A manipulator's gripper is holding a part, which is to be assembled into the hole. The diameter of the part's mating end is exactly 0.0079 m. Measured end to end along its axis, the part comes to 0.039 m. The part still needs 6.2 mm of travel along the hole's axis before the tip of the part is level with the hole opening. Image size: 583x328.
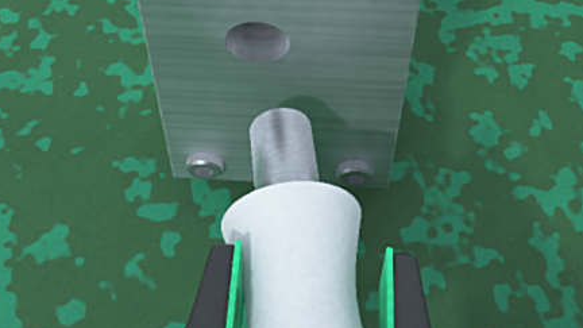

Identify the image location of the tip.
[280, 126]
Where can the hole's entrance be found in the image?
[257, 42]
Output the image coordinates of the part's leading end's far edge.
[278, 145]
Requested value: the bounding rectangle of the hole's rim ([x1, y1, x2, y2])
[224, 22, 289, 62]
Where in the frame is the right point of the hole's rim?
[289, 45]
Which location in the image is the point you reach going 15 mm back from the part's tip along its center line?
[292, 227]
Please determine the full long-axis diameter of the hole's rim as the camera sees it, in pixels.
65
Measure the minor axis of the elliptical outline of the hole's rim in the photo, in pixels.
40
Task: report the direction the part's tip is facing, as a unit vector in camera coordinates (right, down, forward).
[-0.12, -0.70, 0.70]
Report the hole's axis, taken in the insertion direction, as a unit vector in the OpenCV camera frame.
[0.05, -0.77, 0.64]
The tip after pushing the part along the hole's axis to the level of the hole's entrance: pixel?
[283, 87]
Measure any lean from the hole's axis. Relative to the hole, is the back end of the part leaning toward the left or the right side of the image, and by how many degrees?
Toward the right side, 9 degrees
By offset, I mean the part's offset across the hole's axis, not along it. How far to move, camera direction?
9.2 mm toward the camera.
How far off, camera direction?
9.2 mm too far from the camera.
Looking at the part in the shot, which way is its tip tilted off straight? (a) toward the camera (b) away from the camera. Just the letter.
b
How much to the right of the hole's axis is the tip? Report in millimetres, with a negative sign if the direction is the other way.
3.9
